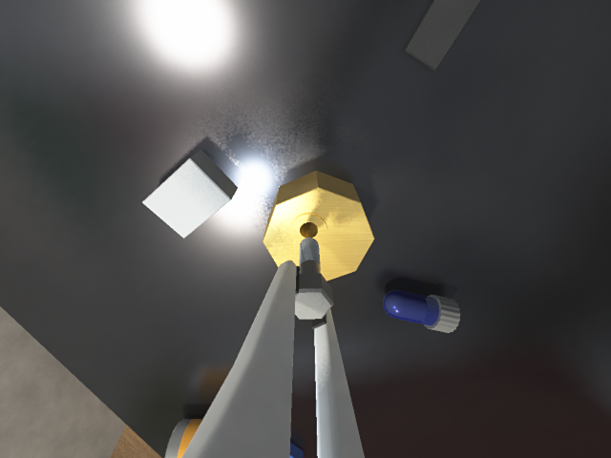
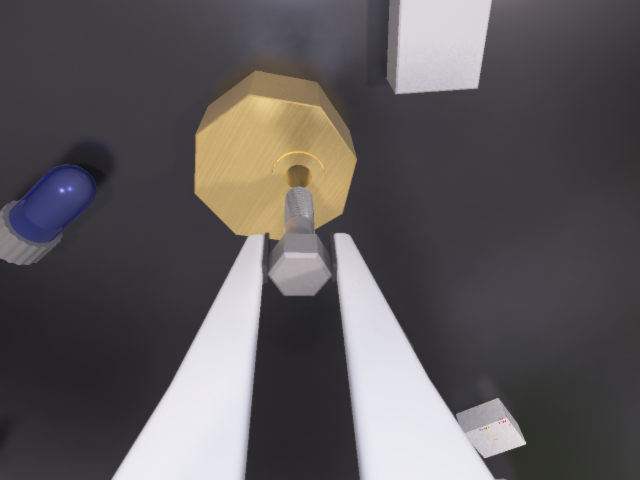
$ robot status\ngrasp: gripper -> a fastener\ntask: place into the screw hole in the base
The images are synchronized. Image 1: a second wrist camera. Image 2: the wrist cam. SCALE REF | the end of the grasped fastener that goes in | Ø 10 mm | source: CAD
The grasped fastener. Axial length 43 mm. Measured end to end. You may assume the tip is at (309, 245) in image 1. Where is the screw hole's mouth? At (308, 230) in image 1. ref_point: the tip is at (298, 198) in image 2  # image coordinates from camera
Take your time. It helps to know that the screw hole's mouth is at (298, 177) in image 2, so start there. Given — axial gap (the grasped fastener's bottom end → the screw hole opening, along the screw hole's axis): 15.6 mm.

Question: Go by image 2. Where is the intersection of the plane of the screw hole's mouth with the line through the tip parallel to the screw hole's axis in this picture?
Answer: (298, 177)
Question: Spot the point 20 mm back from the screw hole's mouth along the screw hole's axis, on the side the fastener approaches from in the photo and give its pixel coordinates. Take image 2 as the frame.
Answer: (298, 204)
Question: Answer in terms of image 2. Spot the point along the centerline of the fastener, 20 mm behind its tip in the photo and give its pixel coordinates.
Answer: (299, 230)
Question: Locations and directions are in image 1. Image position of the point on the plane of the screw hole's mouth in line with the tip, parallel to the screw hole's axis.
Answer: (308, 230)
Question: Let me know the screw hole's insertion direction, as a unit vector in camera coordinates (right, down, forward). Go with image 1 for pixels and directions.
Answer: [0.00, -0.49, 0.87]
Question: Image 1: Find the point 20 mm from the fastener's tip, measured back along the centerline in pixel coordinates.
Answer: (309, 269)
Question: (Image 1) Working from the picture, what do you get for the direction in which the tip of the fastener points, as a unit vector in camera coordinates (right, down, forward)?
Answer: [0.00, -0.49, 0.87]
